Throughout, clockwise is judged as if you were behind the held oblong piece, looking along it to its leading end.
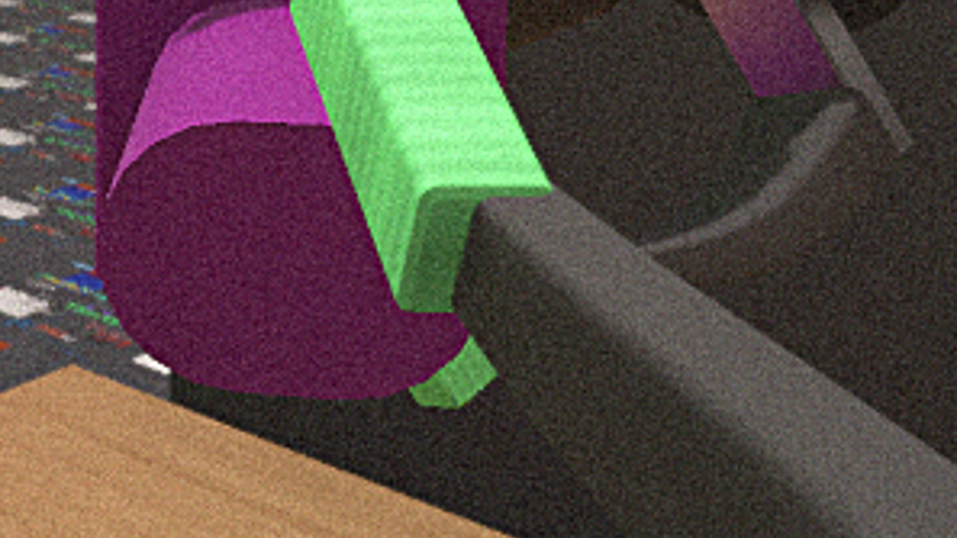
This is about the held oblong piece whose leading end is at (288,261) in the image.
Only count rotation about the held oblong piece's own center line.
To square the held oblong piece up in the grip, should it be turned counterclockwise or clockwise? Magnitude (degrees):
30° clockwise
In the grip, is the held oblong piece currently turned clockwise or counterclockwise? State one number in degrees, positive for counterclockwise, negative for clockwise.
30
